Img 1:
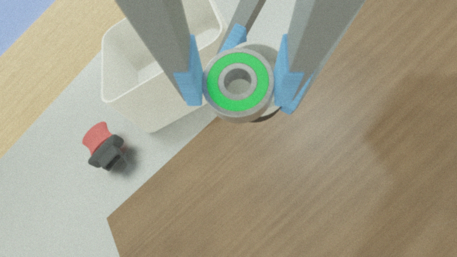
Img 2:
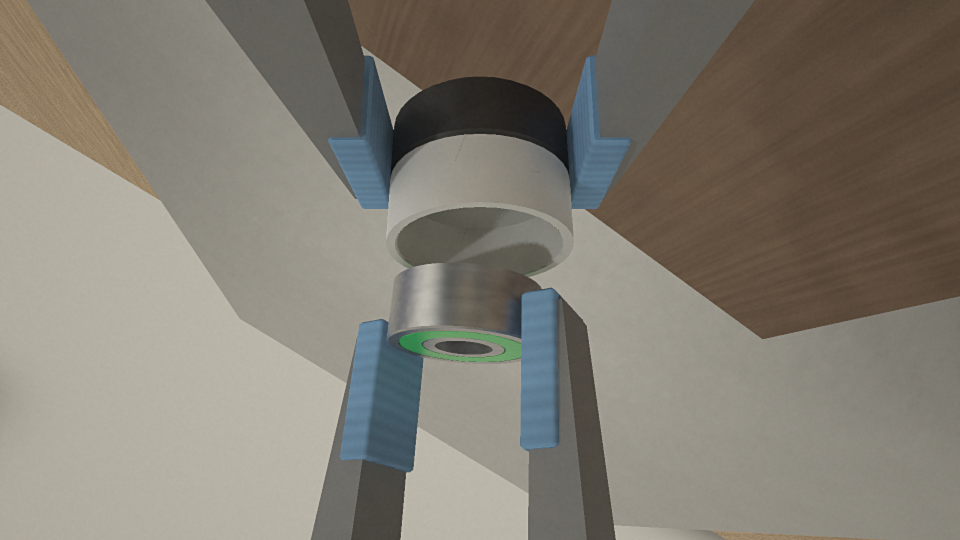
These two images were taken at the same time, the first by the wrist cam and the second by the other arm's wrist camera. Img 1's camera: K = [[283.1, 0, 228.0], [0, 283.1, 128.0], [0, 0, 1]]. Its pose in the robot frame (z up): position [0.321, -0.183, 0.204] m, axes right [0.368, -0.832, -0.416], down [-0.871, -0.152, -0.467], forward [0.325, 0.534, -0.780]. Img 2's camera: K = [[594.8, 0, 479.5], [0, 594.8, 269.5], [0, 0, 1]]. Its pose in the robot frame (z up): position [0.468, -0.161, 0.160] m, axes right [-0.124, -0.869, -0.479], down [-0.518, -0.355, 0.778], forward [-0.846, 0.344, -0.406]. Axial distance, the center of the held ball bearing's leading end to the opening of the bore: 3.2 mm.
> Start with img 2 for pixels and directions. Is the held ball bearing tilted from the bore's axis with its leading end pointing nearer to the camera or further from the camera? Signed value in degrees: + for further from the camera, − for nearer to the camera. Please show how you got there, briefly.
If it were straight, the held ball bearing would be seen about 69° from end-on
It's seen about 71° from end-on
Its back end leans 71 - 69 = 2° further from the camera, so its leading end points nearer to the camera
So: -2
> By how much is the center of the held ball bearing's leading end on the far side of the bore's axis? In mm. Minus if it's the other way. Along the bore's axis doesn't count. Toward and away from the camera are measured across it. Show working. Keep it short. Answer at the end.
Img 2: leading end at (468, 289), bore at (480, 248)
Img 1: leading end at (239, 91), bore at (256, 74)
Let g be the gap along the axis, d the offset away from img 2's camera, and s the offset to the right in img 2
s ≈ -2.0 mm
In img 2 it looks 7.6 mm out along the axis: 0.9 g + 0.43 d = 7.6
In img 1 it looks -7.6 mm out along the axis: 0.4 g - 0.86 d - 0.31 s = -7.6
Solving: g = 3.2 mm, d = 11.0 mm
So: 11.0
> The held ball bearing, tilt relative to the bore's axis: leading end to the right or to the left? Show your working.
Leading end at (468, 289)
10 mm back along its center line: (464, 342)
If it were straight, that would be at (467, 342)
The difference has a component of 3.7 px to the left
At about 5.62 px/mm, that's 3.7 / 5.62 = 0.7 mm
Its back end leans asin(0.7 / 10) = 4° that way, so its leading end points to the right
So: right
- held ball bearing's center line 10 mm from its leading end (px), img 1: (237, 82)
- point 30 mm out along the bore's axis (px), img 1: (262, 36)
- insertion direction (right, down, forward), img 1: [0.03, 0.21, 0.98]
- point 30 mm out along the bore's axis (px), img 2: (480, 430)
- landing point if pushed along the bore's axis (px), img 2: (468, 273)
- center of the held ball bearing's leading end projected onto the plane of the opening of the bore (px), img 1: (239, 93)
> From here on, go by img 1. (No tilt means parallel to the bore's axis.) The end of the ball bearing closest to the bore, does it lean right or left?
It leans right.
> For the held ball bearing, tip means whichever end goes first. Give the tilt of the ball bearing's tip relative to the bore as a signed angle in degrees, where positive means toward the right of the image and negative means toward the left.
+5°
